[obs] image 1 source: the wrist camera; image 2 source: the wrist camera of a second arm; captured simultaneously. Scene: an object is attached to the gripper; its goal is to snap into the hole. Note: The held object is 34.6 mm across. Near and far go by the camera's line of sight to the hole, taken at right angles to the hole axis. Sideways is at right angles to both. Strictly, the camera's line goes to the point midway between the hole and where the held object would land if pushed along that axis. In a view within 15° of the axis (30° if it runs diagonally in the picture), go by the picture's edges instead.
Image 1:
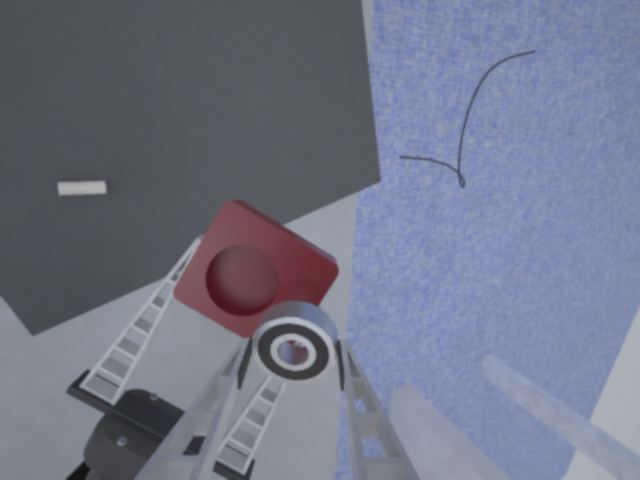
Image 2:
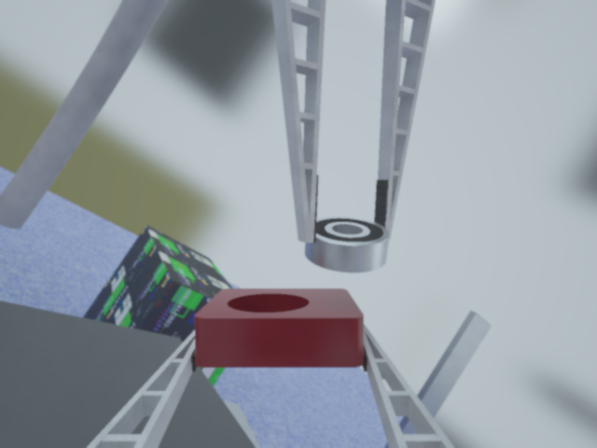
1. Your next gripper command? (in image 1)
Swing the object's tail end 18° toward the viewer, pivoting on its leading end. Move the object 31.8 mm to the left and 7.6 mm toward the viewer. Then slide it straight in.
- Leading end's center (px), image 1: [297, 334]
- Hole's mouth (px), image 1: [242, 281]
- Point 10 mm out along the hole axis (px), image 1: [238, 286]
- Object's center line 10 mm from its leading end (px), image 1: [293, 350]
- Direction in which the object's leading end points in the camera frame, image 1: [0.12, -0.42, 0.90]
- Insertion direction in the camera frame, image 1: [-0.01, -0.15, 0.99]
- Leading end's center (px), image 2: [345, 254]
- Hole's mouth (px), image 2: [268, 302]
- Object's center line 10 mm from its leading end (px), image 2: [347, 232]
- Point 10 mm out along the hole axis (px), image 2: [268, 278]
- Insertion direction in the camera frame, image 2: [0.00, 1.00, 0.02]
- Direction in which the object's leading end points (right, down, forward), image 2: [-0.04, 0.95, 0.32]
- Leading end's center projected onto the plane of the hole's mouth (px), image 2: [345, 302]
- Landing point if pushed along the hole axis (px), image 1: [299, 317]
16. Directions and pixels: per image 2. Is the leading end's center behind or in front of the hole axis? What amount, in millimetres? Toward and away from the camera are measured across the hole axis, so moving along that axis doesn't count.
In front, 0.5 mm
